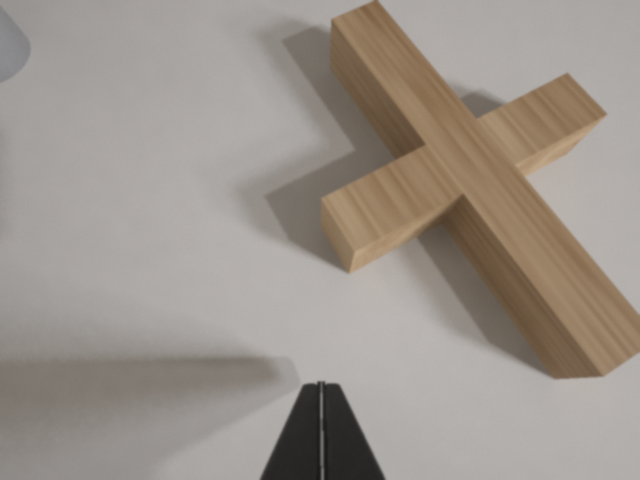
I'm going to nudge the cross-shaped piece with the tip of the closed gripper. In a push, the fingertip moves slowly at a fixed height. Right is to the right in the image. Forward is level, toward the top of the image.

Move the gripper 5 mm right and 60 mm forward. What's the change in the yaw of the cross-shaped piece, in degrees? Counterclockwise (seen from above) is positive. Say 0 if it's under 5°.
-16
